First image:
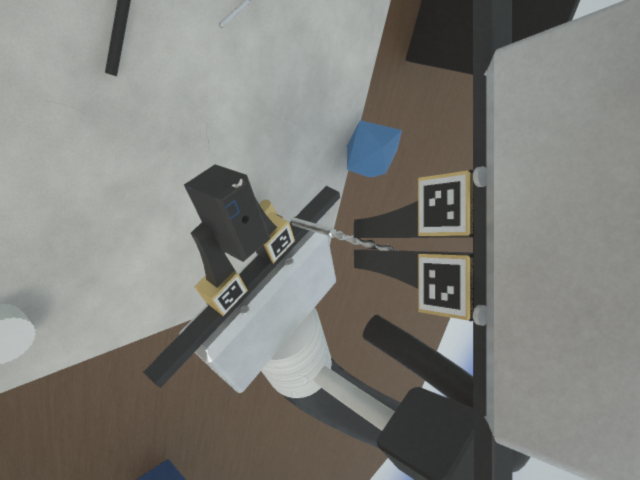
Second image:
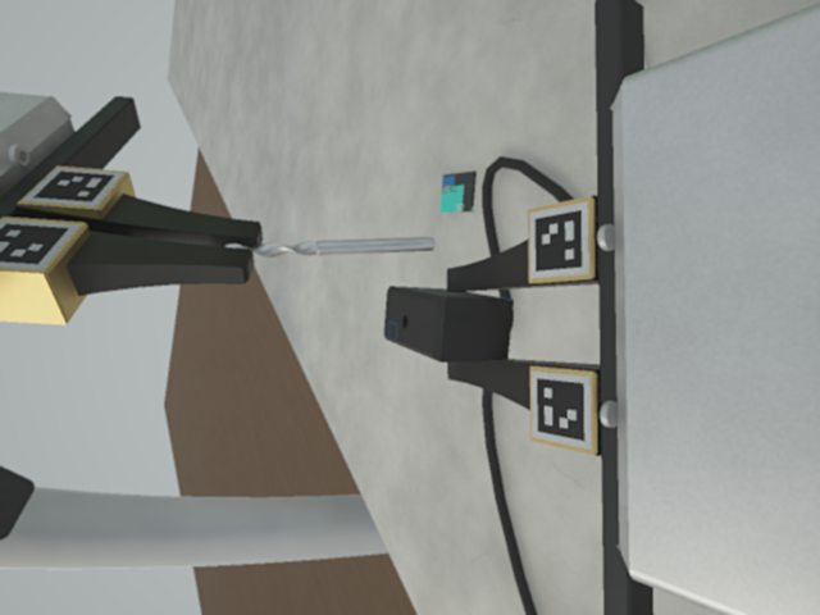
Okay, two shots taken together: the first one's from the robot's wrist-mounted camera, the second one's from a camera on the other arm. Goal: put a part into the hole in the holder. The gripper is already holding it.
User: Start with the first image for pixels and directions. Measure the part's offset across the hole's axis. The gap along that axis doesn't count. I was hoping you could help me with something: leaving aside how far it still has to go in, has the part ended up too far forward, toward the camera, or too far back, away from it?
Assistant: back

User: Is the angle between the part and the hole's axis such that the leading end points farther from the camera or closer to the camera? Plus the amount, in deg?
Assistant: farther, 14.5 degrees

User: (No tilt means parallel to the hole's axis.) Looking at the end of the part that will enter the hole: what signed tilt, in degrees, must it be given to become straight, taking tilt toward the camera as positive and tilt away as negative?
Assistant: 14.5°

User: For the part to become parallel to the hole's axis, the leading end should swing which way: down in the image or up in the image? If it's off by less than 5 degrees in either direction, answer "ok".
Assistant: ok

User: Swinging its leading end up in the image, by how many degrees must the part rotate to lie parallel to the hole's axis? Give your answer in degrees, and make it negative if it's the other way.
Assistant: 2.5
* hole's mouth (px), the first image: (245, 219)
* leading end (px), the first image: (294, 221)
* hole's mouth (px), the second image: (404, 321)
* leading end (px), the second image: (433, 243)
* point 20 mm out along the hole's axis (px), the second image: (334, 320)
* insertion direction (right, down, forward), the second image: [0.89, 0.03, 0.45]
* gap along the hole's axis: 2 mm
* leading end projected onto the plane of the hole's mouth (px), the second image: (440, 244)
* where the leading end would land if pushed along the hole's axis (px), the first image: (290, 220)
